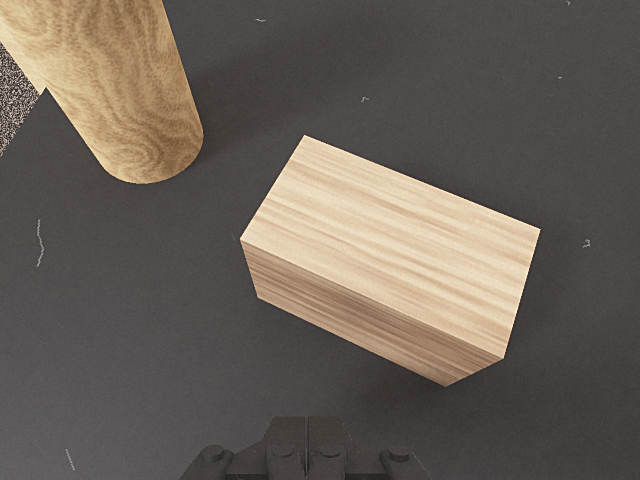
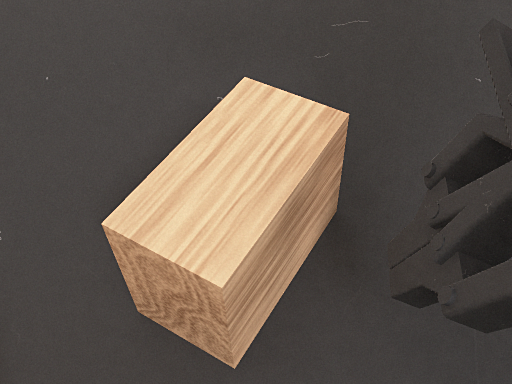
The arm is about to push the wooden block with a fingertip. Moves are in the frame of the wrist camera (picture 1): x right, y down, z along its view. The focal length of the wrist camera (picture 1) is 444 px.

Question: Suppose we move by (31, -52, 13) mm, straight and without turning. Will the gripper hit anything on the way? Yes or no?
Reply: Yes

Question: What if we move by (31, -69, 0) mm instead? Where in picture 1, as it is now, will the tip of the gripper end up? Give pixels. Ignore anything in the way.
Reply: (420, 180)

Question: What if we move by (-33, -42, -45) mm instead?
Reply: (102, 302)
